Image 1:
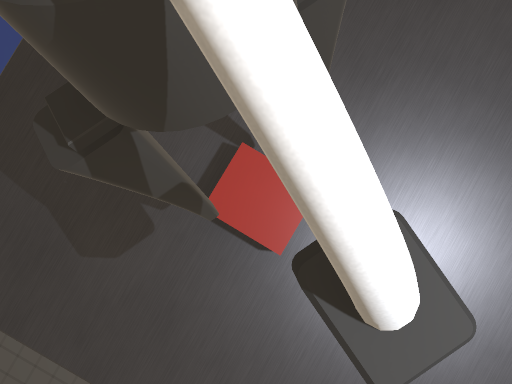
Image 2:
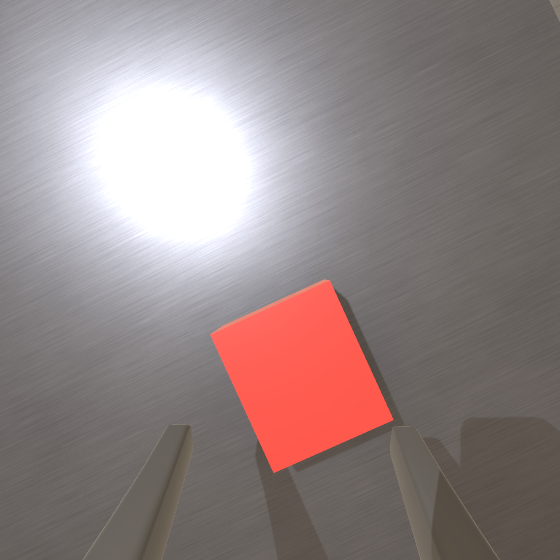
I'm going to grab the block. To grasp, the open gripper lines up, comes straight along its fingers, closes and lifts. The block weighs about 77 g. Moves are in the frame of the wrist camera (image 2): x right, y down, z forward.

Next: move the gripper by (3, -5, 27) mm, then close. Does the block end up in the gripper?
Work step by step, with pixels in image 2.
Open fingertips: (215, 395) and (378, 397)
Their height above the table: 36 mm
Way in: clear.
Between the pads: nothing. They close 7 mm short of it.
Answer: No.

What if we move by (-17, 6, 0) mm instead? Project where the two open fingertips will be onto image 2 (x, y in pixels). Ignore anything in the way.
(136, 454) and (334, 456)

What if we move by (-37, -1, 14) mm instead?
(92, 419) and (269, 421)

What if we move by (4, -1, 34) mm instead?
(220, 400) and (376, 401)

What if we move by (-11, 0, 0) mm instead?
(156, 436) and (355, 438)

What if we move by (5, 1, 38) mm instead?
(225, 403) and (377, 405)

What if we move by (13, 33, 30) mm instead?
(241, 492) and (402, 494)

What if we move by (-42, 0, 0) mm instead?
(55, 436) and (252, 438)
